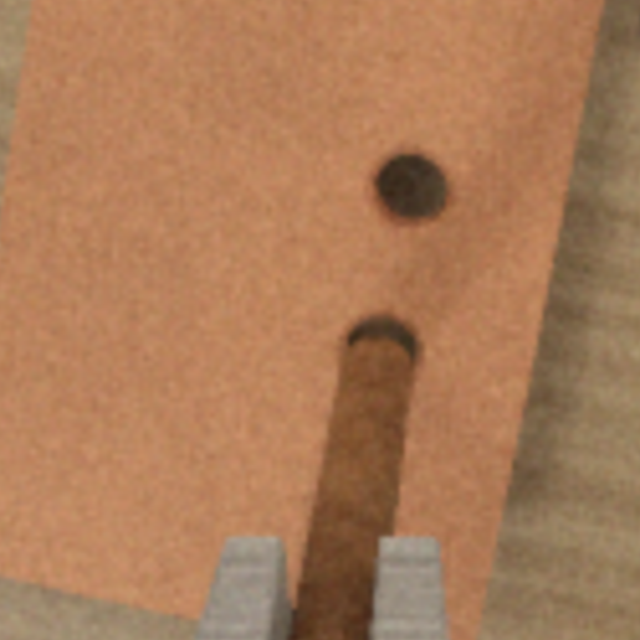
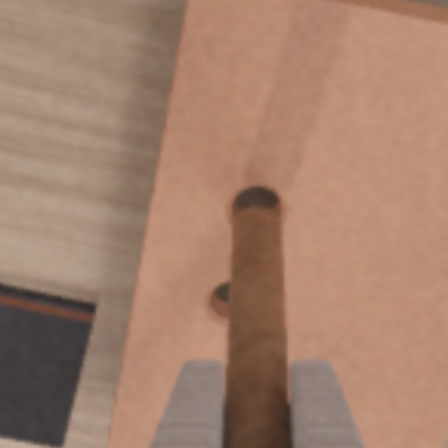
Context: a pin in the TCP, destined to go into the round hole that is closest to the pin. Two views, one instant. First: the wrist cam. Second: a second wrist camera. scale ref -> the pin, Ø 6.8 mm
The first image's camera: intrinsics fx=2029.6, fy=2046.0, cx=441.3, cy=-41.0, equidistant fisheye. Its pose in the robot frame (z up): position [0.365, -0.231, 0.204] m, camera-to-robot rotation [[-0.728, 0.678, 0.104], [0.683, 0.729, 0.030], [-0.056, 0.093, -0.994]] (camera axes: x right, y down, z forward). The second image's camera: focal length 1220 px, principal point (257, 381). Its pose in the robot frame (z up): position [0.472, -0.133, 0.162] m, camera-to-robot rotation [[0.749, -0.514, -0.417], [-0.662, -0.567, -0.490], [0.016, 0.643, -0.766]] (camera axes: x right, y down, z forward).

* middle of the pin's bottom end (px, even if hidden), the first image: (377, 367)
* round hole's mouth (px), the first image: (380, 355)
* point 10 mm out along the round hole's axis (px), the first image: (371, 386)
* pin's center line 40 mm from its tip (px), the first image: (342, 591)
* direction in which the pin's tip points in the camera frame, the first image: [0.04, -0.23, 0.97]
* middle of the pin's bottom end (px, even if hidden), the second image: (257, 228)
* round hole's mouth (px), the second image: (257, 211)
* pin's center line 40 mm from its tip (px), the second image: (257, 386)
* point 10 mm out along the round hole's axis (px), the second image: (258, 252)
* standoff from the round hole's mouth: 4.1 mm
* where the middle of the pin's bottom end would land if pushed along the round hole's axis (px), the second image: (256, 211)
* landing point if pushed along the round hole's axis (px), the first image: (380, 355)
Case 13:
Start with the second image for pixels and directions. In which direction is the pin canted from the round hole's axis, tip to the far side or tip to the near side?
far side
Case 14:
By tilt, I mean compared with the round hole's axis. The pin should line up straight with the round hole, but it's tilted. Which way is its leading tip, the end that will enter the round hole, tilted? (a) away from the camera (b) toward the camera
a
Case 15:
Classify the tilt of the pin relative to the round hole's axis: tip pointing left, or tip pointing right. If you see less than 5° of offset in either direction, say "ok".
ok
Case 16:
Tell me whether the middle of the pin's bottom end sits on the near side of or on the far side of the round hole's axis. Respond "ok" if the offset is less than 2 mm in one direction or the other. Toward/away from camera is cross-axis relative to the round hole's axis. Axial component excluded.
ok
